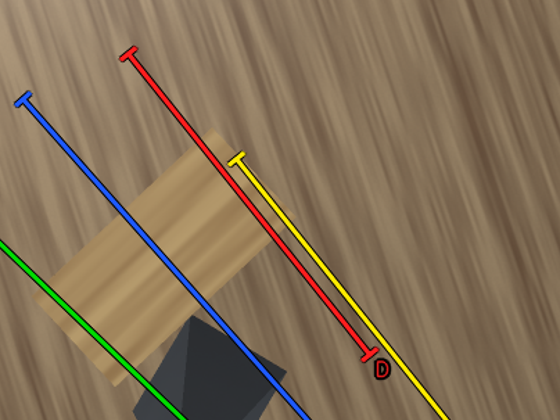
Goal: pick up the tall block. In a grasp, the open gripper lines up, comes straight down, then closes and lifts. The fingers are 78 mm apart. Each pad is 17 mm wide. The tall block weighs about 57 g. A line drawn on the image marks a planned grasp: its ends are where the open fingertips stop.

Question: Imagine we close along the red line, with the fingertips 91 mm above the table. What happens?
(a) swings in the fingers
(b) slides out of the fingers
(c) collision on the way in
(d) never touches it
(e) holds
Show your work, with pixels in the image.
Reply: Open fingertips: [128, 53] and [369, 354]
Way in: clear.
The fingers overlap it by 27 mm from their tips.
Width at the pads: 20 mm
Once gripped, the pads press on it head-on.
Weight: about 57 g
Center of mass: [202, 239], 16 mm horizontally from the middle of where it's gripped
The pads can hold that.
Answer: e
